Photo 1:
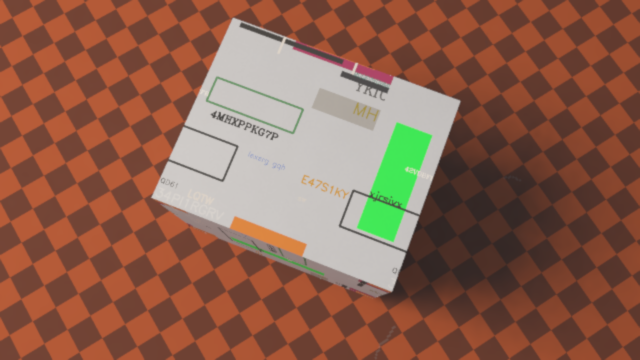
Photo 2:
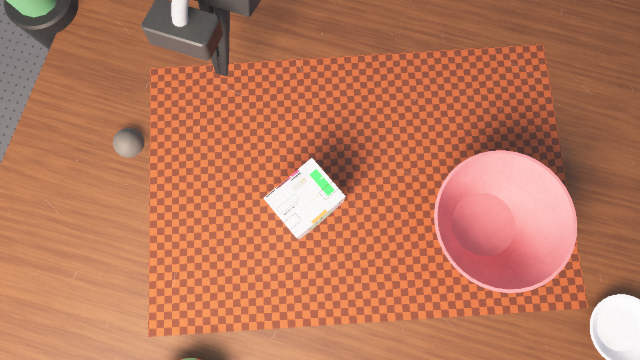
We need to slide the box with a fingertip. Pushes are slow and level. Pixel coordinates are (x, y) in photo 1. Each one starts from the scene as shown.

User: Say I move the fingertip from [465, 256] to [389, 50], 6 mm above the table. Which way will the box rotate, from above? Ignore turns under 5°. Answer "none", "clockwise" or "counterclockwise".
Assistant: counterclockwise

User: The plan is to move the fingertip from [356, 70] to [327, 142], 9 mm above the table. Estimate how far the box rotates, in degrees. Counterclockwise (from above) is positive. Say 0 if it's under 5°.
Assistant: 0
